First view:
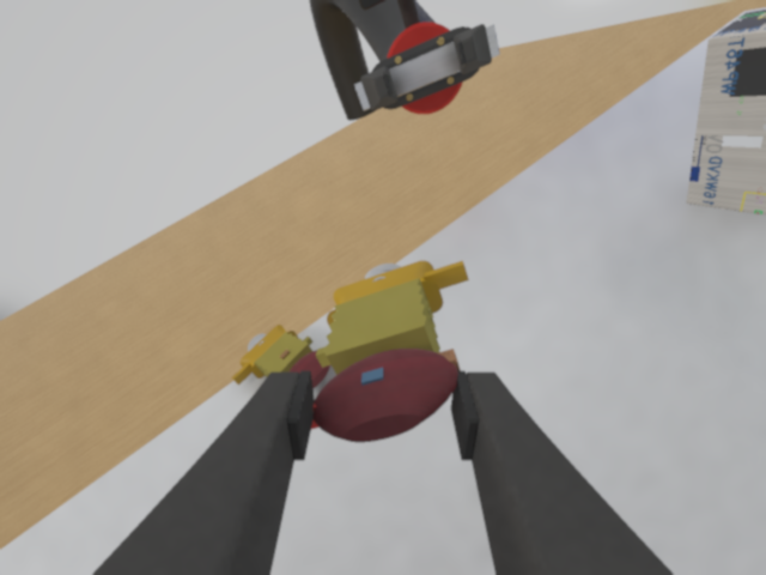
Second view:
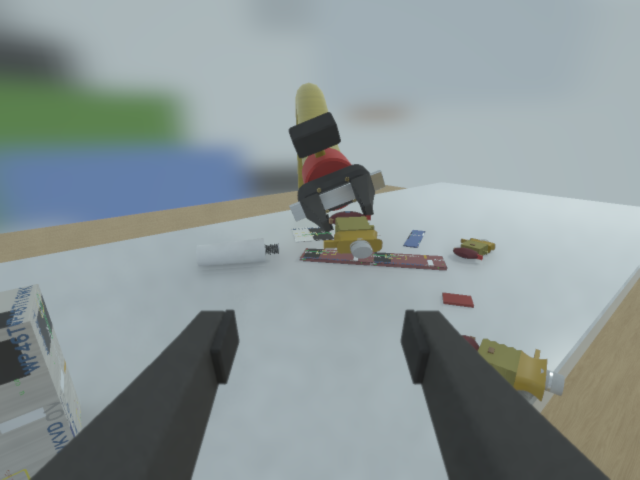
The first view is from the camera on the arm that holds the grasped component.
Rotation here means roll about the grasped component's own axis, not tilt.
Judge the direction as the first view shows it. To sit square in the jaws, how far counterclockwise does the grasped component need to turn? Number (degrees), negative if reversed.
-20

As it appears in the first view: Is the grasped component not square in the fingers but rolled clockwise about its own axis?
no

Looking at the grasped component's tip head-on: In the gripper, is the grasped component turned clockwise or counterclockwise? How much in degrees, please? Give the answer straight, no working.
clockwise, 20°
